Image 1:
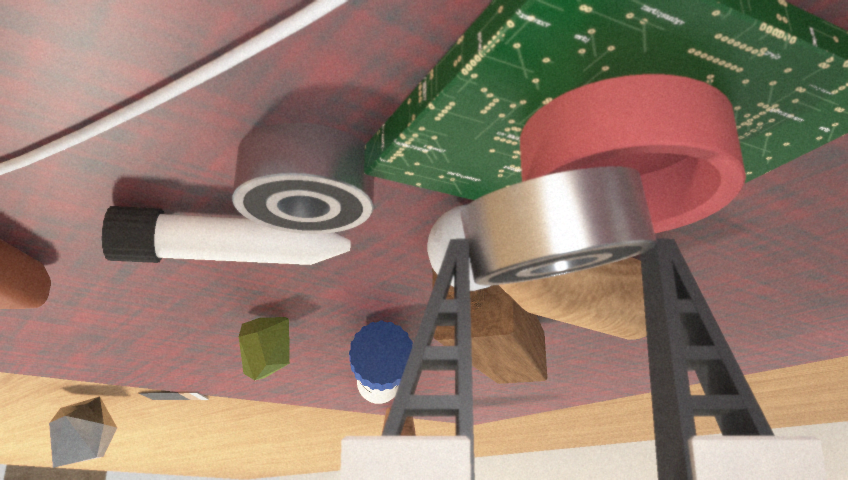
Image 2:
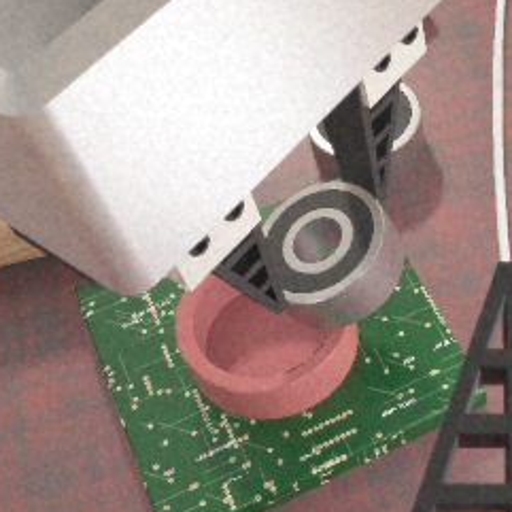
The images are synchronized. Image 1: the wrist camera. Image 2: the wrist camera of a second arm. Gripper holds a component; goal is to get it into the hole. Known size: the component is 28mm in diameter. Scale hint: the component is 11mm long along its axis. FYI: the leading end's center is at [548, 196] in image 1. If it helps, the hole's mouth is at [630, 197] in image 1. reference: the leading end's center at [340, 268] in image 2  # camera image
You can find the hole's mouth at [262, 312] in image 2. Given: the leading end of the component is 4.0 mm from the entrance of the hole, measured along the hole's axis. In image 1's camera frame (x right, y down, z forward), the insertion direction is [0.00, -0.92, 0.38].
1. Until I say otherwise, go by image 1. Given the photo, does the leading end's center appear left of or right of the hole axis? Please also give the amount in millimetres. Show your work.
Leading end at [548, 196], hole at [630, 197]
Gap along the axis ≈ 4.0 mm
Pushed straight in, it lands at [546, 173]
Its miss has a component of 81.3 px left
Scale that way ≈ 6.28 px/mm
Offset = 81.3 / 6.28 = 12.9 mm
Answer: 12.9 mm left
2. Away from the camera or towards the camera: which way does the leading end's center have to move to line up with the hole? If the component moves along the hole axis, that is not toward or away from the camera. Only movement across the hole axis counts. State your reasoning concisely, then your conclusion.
Image 1: leading end at [548, 196], hole at [630, 197]
Image 2: leading end at [340, 268], hole at [262, 312]
Let g be the gap along the axis, d the offset away from image 1's camera, and s the offset to the right in image 1
s ≈ -12.9 mm
In image 1 it looks -1.8 mm out along the axis: 0.91 g + 0.42 d + 0.02 s = -1.8
In image 2 it looks 17.7 mm across the axis (right is positive): -0.71 d - 0.7 s = 17.7
Solving: g = 3.9 mm, d = -12.2 mm
Answer: Away
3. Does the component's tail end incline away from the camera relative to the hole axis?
Yes
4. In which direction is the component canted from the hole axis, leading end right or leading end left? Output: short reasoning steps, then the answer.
Leading end at [548, 196]
10 mm back along its center line: [562, 258]
If it were straight, that would be at [552, 256]
The difference has a component of 8.7 px right
At about 6.67 px/mm, that's 8.7 / 6.67 = 1.3 mm
Its tail end leans asin(1.3 / 10) = 7° that way, so its leading end points left
Answer: Left
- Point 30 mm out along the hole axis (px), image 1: [652, 373]
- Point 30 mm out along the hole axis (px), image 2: [229, 226]
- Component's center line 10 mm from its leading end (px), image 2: [319, 242]
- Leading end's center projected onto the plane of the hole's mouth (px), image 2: [342, 278]
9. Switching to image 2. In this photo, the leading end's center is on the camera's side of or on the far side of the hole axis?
Far side
